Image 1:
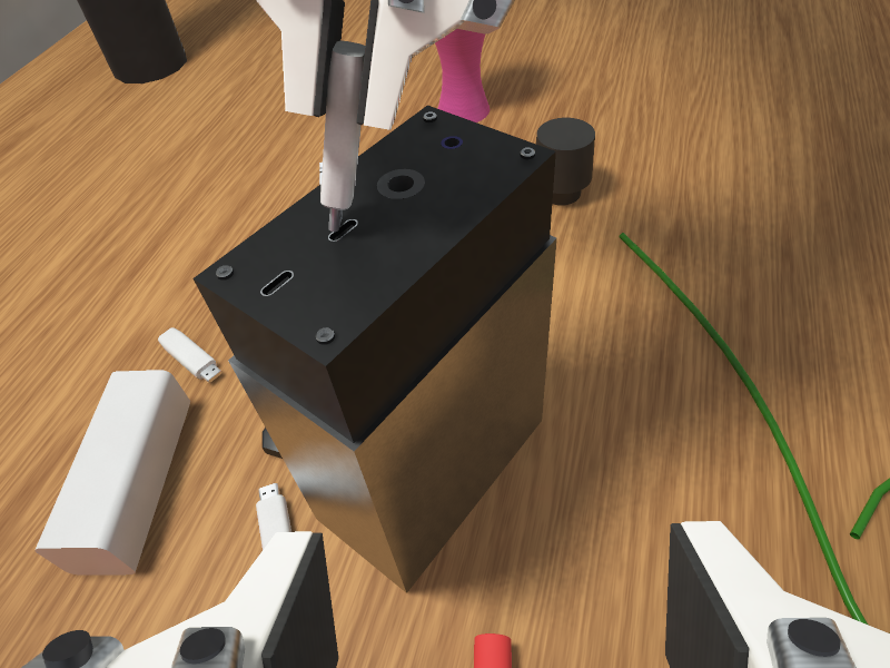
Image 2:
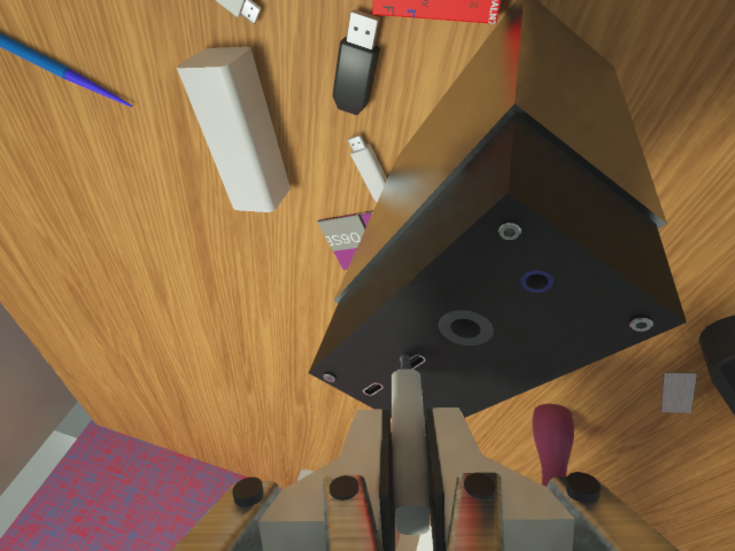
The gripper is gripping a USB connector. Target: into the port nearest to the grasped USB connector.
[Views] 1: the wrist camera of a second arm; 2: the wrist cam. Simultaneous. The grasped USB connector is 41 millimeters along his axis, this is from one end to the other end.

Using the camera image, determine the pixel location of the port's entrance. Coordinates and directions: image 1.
[343, 230]

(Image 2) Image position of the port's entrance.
[412, 362]

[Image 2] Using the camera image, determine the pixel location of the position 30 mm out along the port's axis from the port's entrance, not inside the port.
[386, 472]

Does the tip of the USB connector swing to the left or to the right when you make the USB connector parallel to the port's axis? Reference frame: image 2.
right

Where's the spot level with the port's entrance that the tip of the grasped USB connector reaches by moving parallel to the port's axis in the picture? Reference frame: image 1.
[336, 228]

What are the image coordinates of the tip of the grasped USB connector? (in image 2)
[405, 365]

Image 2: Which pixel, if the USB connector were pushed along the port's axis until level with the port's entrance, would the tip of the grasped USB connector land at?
[406, 360]

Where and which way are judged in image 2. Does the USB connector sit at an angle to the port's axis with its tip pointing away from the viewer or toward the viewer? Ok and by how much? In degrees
15 degrees away

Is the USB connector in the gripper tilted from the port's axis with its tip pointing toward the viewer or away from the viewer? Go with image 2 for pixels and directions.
away

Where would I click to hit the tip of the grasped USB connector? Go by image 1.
[335, 224]

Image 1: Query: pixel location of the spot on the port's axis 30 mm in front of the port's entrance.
[315, 122]

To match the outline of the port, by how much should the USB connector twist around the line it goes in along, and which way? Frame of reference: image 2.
Clockwise, 37°.

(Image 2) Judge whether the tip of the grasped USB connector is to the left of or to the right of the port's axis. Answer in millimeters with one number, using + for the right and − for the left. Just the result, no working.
-2

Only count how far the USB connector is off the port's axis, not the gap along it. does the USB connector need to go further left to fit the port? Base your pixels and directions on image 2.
no

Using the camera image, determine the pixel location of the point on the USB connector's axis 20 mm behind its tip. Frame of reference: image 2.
[408, 426]

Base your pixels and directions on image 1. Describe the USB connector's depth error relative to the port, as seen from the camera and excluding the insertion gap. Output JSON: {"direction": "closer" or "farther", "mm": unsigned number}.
{"direction": "farther", "mm": 1}

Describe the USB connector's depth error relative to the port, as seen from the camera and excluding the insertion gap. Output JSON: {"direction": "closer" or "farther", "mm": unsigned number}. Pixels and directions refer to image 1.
{"direction": "farther", "mm": 1}

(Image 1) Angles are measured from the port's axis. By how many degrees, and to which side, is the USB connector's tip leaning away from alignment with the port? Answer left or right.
17 degrees, left

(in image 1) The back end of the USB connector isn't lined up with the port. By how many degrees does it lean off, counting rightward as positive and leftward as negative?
+17°
